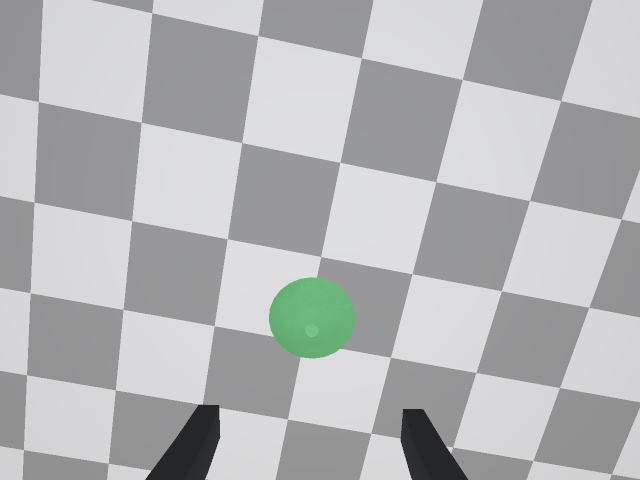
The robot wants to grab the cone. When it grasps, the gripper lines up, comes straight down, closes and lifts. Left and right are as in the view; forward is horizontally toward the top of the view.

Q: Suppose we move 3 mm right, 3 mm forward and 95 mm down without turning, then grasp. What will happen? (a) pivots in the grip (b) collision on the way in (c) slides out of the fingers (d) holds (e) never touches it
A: c
